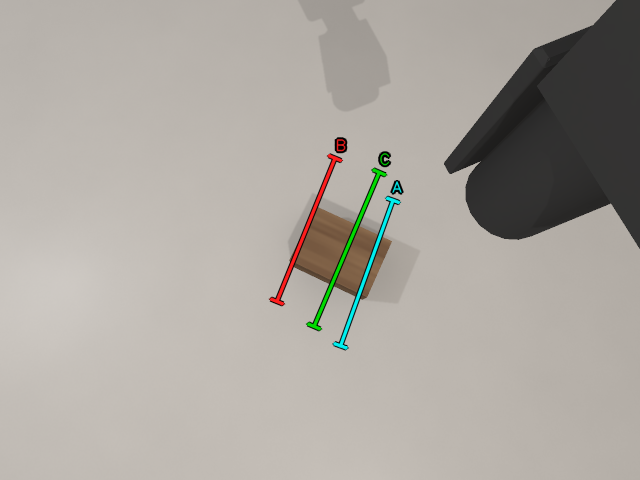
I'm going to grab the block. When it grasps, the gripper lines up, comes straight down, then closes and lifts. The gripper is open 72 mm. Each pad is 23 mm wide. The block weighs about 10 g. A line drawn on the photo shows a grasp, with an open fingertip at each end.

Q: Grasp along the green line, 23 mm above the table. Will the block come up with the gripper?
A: No.
